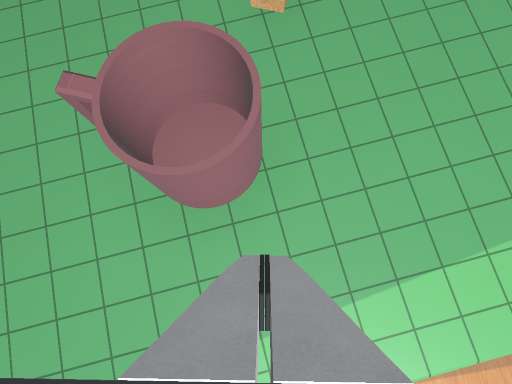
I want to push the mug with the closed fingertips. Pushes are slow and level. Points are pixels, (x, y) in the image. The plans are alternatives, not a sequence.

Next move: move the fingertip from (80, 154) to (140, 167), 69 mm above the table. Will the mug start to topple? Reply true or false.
false

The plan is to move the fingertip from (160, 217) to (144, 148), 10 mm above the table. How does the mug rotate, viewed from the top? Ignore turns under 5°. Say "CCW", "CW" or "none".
CW

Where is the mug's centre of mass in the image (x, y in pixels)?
(185, 130)

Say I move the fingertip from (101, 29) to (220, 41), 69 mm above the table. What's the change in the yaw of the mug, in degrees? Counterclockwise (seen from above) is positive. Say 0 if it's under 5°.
-40
